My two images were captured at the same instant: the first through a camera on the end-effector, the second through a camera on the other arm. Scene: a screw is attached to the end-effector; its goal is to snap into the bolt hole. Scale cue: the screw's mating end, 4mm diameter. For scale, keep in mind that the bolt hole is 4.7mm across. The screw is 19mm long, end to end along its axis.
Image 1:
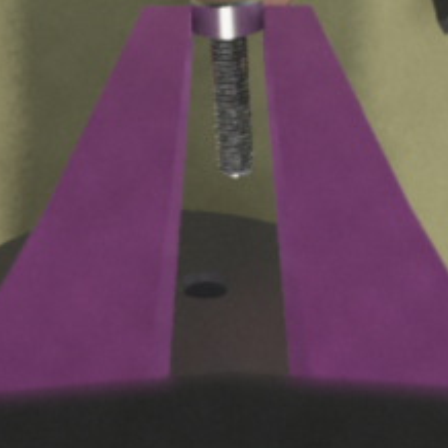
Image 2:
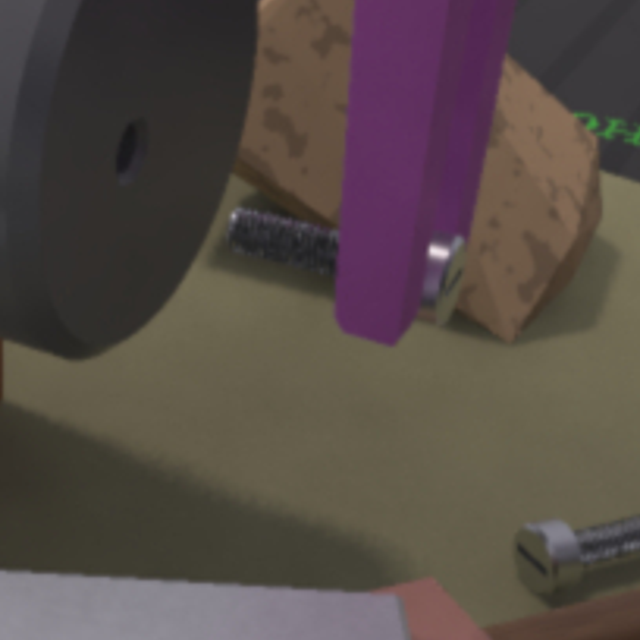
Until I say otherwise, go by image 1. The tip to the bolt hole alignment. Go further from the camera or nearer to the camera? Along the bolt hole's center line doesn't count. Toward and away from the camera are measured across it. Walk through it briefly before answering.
Image 1: tip at (235, 169), bolt hole at (205, 284)
Image 2: tip at (234, 228), bolt hole at (132, 150)
Let g be the gap along the axis, d the offset away from image 1's camera, and s the offset to the right in image 1
s ≈ 3.3 mm
In image 1 it looks 12.1 mm out along the axis: 0.9 g + 0.44 d - 0.01 s = 12.1
In image 2 it looks 4.4 mm across the axis (down is positive): 0.9 d + 0.44 s = 4.4
Solving: g = 11.9 mm, d = 3.3 mm
=> nearer
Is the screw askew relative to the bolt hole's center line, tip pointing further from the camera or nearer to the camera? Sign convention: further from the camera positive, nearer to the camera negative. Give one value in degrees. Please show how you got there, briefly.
Tip at (235, 169)
10 mm back along its center line: (230, 80)
If it were straight, that would be at (235, 80)
The difference has a component of 0.0 px further from the camera
At about 2.92 px/mm, that's 0.0 / 2.92 = 0.0 mm
Its rear end leans asin(0.0 / 10) = 0° that way
=> 0
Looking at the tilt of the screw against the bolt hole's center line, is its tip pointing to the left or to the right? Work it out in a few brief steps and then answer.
Tip at (235, 169)
10 mm back along its center line: (230, 80)
If it were straight, that would be at (235, 80)
The difference has a component of 4.7 px to the left
At about 9.51 px/mm, that's 4.7 / 9.51 = 0.5 mm
Its rear end leans asin(0.5 / 10) = 3° that way, so its tip points to the right
=> right
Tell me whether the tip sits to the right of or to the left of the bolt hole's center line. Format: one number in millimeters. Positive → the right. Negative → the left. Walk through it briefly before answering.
Tip at (235, 169), bolt hole at (205, 284)
Gap along the axis ≈ 11.9 mm
Pushed straight in, it lands at (236, 271)
Its miss has a component of 30.9 px to the right
Scale that way ≈ 9.23 px/mm
Offset = 30.9 / 9.23 = 3.3 mm
=> +3.3
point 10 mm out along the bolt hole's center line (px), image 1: (204, 198)
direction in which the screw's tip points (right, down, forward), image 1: [0.05, 0.96, 0.27]
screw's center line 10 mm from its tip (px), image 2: (345, 255)
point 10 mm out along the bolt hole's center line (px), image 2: (233, 176)
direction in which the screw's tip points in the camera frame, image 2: [-0.89, -0.22, 0.40]
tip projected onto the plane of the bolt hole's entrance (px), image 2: (113, 196)
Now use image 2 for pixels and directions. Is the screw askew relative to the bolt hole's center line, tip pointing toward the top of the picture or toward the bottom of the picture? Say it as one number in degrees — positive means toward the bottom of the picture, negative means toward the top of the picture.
+1
